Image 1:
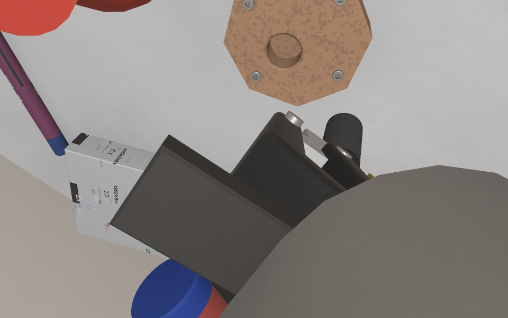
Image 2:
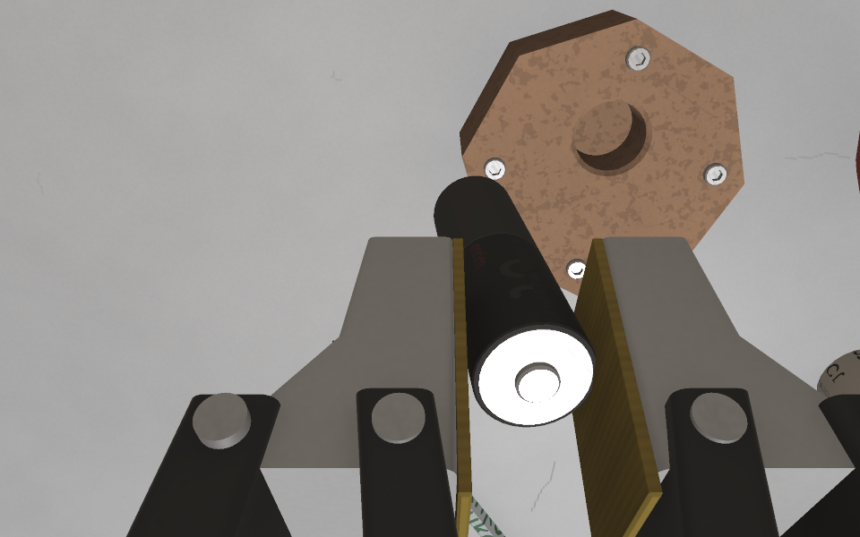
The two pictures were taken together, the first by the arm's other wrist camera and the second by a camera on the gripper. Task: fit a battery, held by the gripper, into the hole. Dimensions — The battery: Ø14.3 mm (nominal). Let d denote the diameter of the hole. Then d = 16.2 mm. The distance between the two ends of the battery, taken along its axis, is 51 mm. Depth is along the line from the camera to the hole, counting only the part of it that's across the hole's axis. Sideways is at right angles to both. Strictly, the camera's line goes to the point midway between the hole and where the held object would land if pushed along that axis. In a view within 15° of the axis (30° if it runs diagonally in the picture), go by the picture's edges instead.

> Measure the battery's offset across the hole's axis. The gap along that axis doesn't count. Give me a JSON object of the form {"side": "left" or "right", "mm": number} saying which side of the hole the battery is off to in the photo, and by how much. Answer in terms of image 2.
{"side": "left", "mm": 31}
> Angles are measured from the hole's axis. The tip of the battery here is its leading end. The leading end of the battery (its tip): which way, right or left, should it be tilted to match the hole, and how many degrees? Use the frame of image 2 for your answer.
Right, 5°
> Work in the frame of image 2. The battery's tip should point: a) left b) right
b
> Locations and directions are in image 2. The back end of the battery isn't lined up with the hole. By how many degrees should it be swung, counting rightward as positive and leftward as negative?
-5°
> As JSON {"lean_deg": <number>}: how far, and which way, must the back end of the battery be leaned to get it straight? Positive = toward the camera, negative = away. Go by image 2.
{"lean_deg": 3}
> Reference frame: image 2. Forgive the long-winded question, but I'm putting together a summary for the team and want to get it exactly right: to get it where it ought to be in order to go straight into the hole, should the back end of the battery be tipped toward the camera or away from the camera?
Toward
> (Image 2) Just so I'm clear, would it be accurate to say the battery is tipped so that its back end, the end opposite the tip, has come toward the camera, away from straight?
No
